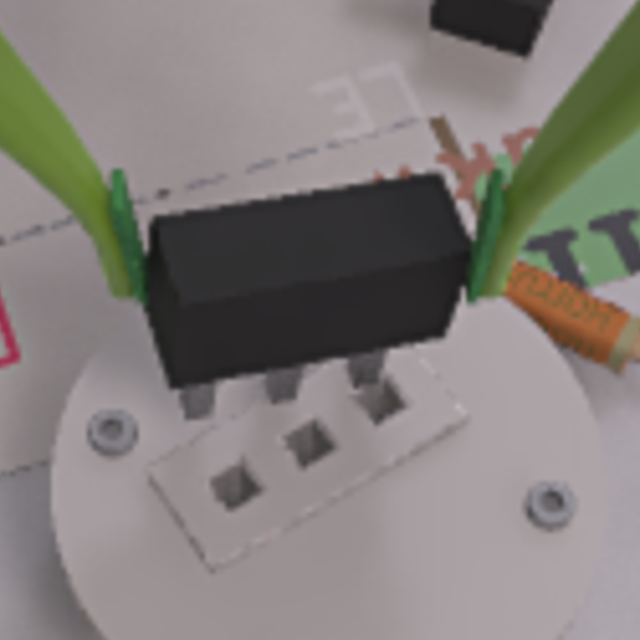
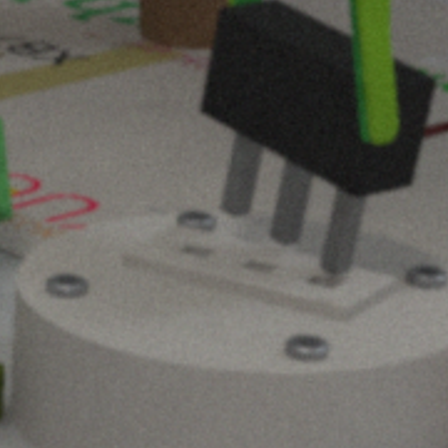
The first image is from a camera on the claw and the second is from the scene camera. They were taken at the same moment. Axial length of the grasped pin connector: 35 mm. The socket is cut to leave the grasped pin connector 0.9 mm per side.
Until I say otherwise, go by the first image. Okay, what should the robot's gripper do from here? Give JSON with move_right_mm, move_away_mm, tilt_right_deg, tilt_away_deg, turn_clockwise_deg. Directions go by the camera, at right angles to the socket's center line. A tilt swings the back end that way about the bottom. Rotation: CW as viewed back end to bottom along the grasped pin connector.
{"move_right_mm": 3.9, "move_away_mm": -6.4, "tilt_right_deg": -7, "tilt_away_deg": -4, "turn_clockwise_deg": -16}

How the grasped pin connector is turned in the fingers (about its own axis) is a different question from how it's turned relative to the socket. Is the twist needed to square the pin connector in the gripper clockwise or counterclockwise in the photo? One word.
clockwise

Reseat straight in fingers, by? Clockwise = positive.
+17°
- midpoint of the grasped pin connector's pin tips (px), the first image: (280, 391)
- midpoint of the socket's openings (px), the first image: (308, 440)
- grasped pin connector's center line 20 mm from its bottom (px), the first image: (299, 307)
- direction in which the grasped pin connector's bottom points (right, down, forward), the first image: [-0.13, 0.50, 0.86]
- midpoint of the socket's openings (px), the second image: (259, 263)
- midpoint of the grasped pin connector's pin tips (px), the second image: (283, 240)
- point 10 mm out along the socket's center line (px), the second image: (263, 205)
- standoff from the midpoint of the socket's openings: 2.1 mm
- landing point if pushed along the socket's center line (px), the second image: (282, 251)
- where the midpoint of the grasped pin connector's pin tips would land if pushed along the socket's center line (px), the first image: (280, 398)

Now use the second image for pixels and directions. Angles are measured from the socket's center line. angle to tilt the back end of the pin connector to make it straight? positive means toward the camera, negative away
-4°

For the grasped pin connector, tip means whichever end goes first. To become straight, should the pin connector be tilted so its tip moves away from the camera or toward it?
It should be tilted so its tip moves toward the camera.

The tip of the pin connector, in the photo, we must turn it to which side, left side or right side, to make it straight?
right

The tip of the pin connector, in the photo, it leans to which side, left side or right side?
left
